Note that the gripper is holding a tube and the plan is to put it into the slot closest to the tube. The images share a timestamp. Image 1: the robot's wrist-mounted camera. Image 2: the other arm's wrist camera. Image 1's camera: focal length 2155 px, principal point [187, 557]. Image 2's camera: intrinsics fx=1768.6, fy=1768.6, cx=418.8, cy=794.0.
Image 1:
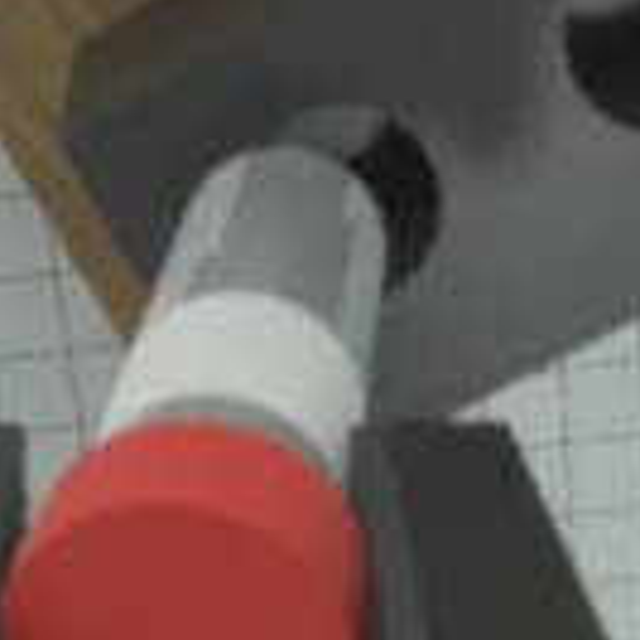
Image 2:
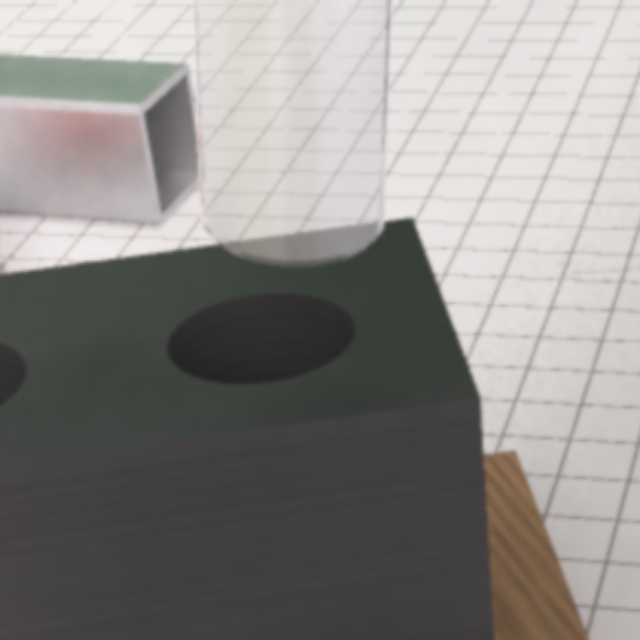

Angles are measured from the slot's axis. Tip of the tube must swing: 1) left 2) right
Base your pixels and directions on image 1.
1

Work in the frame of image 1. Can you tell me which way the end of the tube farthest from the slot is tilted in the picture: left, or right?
Left

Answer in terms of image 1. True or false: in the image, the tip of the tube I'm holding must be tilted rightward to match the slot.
False

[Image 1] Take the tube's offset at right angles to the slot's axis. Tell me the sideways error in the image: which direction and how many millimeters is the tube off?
Left, 5.1 mm

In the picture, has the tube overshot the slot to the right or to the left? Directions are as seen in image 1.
It has overshot to the left.

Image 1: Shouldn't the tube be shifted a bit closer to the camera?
No

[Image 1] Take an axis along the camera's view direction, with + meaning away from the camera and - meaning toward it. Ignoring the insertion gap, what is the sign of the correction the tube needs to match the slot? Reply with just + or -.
+

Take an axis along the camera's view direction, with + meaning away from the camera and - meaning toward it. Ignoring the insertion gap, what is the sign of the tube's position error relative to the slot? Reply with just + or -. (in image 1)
-
